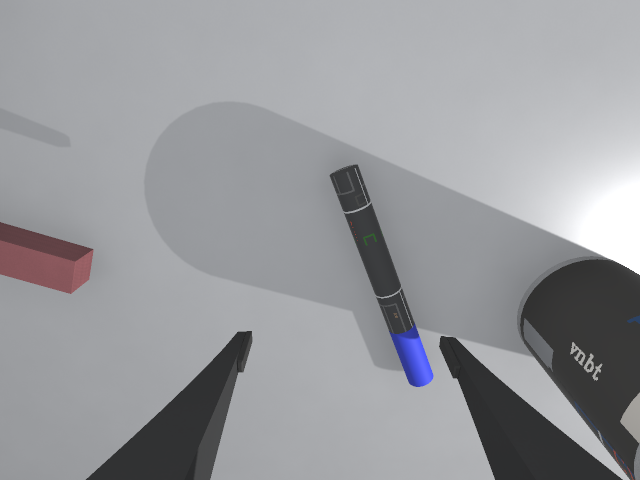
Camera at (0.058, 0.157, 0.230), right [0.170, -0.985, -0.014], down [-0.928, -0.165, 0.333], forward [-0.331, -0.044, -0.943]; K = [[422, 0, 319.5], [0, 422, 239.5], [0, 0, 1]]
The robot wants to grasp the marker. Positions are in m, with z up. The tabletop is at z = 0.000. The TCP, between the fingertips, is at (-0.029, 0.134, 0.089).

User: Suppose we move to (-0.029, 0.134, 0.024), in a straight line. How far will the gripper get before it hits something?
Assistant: All the way

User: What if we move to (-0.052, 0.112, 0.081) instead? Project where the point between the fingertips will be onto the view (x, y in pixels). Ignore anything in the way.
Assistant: (384, 381)

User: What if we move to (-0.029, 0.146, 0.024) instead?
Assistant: (317, 266)

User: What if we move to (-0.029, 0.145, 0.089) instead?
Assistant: (316, 333)

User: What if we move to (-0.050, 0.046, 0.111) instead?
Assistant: (575, 456)
